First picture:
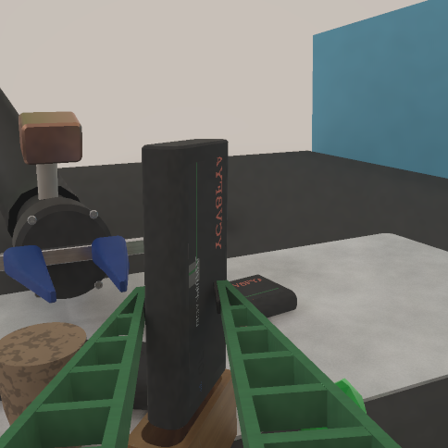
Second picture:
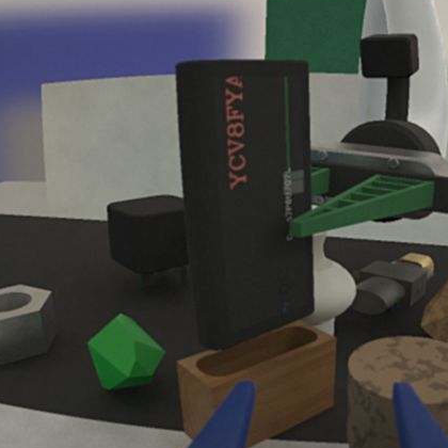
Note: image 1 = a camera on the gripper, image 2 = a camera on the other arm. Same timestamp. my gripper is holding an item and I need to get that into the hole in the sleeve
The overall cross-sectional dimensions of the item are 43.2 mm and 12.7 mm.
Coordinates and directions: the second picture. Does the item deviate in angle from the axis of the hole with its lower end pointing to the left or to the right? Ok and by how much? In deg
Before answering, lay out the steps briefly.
Lower end at (259,326)
50 mm back along its center line: (249,170)
If it were straight, that would be at (258,169)
The difference has a component of 8.6 px to the left
At about 3.41 px/mm, that's 8.6 / 3.41 = 2.5 mm
Its rear end leans asin(2.5 / 50) = 3° that way, so its lower end points to the right
Answer: Right, 3°
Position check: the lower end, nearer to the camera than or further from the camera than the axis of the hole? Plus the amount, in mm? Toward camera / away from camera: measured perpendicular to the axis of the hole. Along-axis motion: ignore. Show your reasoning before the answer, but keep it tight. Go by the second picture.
The second picture: lower end at (259,326), hole at (259,349)
The first picture: lower end at (190,392), hole at (185,403)
Let g be the gap along the axis, d the offset away from the second picture's camera, and s the offset to the right in the second picture
s ≈ -0.1 mm
In the second picture it looks 7.5 mm out along the axis: 0.89 g + 0.47 d = 7.5
In the first picture it looks 3.3 mm out along the axis: 0.83 g - 0.5 d - 0.25 s = 3.3
Solving: g = 6.3 mm, d = 4.0 mm
Answer: Further, 4.0 mm
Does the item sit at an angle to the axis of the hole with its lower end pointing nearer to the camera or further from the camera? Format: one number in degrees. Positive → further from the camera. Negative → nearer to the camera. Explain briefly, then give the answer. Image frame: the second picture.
Lower end at (259,326)
50 mm back along its center line: (249,170)
If it were straight, that would be at (258,169)
The difference has a component of 0.1 px nearer to the camera
At about 0.49 px/mm, that's 0.1 / 0.49 = 0.2 mm
Its rear end leans asin(0.2 / 50) = 0° that way
Answer: 0
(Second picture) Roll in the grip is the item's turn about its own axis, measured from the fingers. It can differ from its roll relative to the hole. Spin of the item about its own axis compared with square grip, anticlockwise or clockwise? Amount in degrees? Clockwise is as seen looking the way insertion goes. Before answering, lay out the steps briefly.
Across its lower end, its midline runs from (204,347) to (306,307)
Square in the fingers, that would run from (226,355) to (286,302)
So it's rolled about 24° clockwise
Answer: Clockwise, 24°
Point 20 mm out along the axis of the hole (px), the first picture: (182,349)
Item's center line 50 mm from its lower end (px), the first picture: (189,245)
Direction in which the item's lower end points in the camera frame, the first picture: [0.00, 0.98, 0.20]
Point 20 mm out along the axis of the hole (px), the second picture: (259,291)
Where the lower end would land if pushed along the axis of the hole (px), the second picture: (259,343)
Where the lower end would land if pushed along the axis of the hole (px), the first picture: (190,409)
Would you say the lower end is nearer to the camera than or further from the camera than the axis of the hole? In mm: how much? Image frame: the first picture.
Nearer, 3.5 mm
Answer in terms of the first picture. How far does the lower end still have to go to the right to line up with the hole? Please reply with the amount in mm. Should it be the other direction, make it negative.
-1.9
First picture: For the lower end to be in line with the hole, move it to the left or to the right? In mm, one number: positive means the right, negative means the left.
-1.9
